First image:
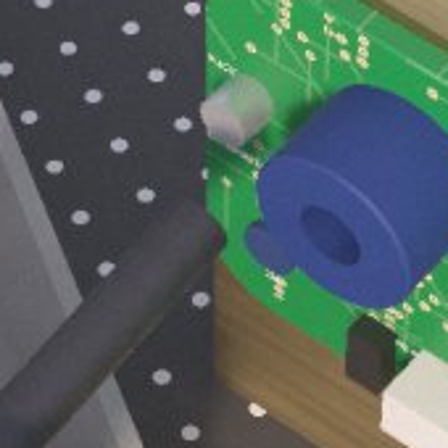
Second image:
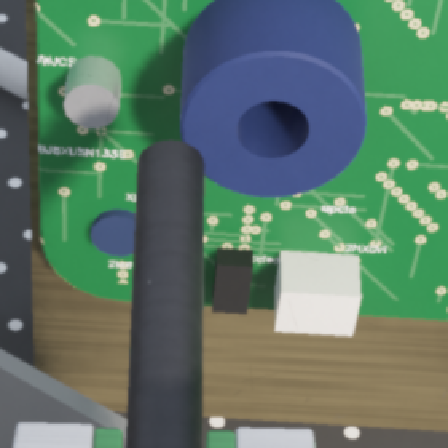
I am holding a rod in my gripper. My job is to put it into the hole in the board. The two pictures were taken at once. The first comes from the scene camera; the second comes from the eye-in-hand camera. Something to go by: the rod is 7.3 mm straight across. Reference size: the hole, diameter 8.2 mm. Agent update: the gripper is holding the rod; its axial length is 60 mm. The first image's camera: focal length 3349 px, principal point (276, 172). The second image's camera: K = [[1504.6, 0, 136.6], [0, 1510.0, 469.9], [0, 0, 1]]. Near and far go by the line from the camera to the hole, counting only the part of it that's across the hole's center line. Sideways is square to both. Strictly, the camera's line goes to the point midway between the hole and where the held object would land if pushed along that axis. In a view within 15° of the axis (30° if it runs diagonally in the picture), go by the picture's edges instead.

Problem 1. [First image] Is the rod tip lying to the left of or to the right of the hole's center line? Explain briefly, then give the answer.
Tip at (200, 223), hole at (330, 235)
Gap along the axis ≈ 8.0 mm
Pushed straight in, it lands at (247, 178)
Its miss has a component of 99.3 px left
Scale that way ≈ 9.33 px/mm
Offset = 99.3 / 9.33 = 10.6 mm
So: Left
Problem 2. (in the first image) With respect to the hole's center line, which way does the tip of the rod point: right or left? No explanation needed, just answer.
Left
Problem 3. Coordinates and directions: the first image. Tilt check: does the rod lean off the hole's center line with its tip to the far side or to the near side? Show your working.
If it were straight, the rod would be seen about 62° from end-on
It's seen about 65° from end-on
Its rear end leans 65 - 62 = 3° to the far side, so its tip points to the near side
So: Near side
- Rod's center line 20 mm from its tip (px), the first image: (83, 352)
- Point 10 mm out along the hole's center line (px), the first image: (272, 294)
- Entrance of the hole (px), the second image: (272, 130)
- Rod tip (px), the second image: (170, 165)
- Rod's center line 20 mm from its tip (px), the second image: (167, 308)
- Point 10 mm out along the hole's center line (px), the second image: (273, 191)
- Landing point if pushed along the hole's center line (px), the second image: (173, 116)
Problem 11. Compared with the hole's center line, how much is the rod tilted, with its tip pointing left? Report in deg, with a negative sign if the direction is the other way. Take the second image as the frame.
1
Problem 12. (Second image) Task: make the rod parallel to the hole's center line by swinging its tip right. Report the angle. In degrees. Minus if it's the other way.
1
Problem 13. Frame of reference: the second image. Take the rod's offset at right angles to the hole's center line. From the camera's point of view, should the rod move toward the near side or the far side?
Toward the far side.
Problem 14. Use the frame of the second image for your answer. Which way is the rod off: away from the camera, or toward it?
toward
